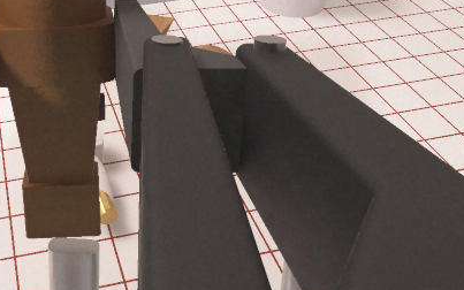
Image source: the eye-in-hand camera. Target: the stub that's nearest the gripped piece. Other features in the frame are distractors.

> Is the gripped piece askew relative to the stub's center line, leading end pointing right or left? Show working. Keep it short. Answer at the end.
Leading end at (64, 224)
50 mm back along its center line: (52, 26)
If it were straight, that would be at (62, 26)
The difference has a component of 10.2 px left
At about 4.54 px/mm, that's 10.2 / 4.54 = 2.2 mm
Its back end leans asin(2.2 / 50) = 3° that way, so its leading end points right
Answer: Right
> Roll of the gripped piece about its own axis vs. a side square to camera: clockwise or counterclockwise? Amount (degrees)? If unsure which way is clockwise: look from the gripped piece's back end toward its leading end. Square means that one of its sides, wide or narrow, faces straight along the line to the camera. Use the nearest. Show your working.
Across its leading end, its midline runs from (27, 225) to (100, 222)
Square to the camera, that would run from (27, 227) to (100, 221)
So it's rolled about 4° clockwise
Answer: Clockwise, 4°
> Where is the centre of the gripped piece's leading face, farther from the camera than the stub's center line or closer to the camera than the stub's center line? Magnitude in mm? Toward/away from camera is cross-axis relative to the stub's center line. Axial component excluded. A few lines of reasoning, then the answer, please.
Leading end at (64, 224), stub at (73, 245)
Gap along the axis ≈ 5.9 mm
Pushed straight on, it lands at (64, 244)
Its miss has a component of 1.0 px farther from the camera
Scale that way ≈ 2.54 px/mm
Offset = 1.0 / 2.54 = 0.4 mm
Answer: Farther, 0.4 mm
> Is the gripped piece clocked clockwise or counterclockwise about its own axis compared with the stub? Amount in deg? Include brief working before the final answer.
Across its leading end, its midline runs from (27, 225) to (100, 222)
Matched to the stub, that would run from (28, 223) to (100, 225)
So it's rolled about 6° counterclockwise
Answer: Counterclockwise, 6°
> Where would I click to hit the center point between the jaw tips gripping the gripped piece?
(51, 34)
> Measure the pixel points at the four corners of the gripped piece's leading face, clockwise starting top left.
(30, 212), (99, 210), (101, 236), (25, 239)
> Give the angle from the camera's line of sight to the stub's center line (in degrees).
54°
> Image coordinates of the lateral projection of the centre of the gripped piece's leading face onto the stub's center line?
(73, 225)
